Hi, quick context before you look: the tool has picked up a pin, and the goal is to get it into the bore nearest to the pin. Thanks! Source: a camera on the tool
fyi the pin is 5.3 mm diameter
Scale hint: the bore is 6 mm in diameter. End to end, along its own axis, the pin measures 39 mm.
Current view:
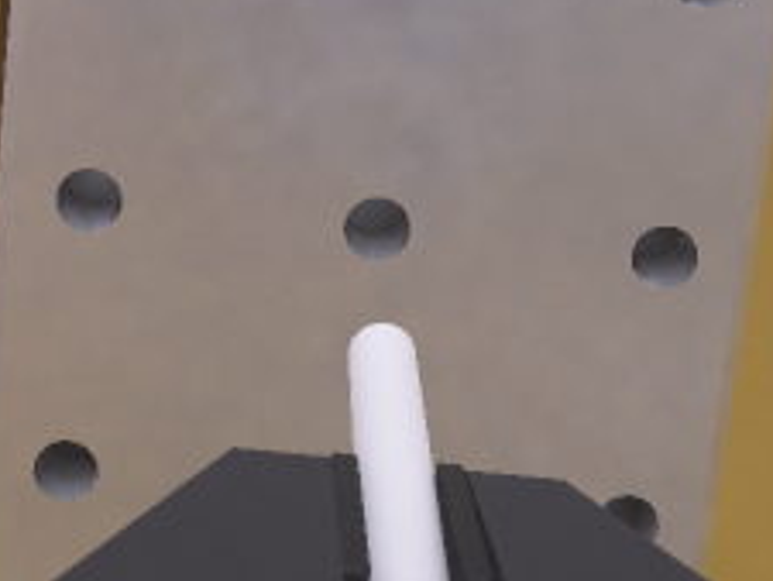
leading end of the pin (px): [381, 355]
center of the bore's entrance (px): [377, 229]
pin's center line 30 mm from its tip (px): [401, 549]
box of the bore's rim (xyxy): [344, 197, 410, 260]
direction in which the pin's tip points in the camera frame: [0.01, -0.16, 0.99]
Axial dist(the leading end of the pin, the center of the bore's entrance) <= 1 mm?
no
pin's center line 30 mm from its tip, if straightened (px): [401, 549]
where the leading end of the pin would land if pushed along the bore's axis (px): [372, 266]
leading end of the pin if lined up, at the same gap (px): [387, 313]
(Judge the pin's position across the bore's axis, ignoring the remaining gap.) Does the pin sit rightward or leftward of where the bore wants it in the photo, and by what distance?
Leftward, 1 mm
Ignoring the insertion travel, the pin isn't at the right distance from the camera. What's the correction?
Bring it closer to the camera.
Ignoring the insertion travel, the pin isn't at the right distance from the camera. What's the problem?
It's too far from the camera.
